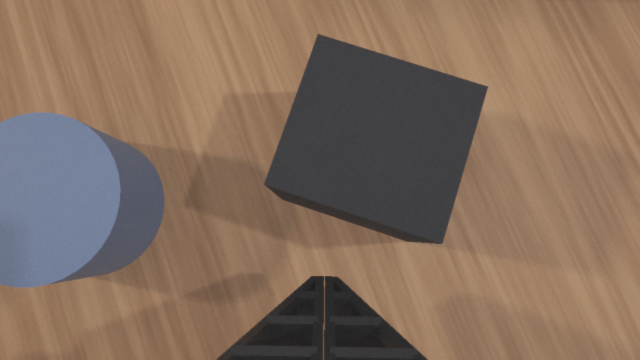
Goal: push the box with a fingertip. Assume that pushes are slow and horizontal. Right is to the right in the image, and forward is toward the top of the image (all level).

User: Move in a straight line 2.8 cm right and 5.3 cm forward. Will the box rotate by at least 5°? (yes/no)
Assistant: yes

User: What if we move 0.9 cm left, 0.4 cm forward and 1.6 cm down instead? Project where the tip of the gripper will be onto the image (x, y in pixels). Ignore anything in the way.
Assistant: [301, 271]

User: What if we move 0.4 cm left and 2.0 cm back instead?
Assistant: [312, 344]
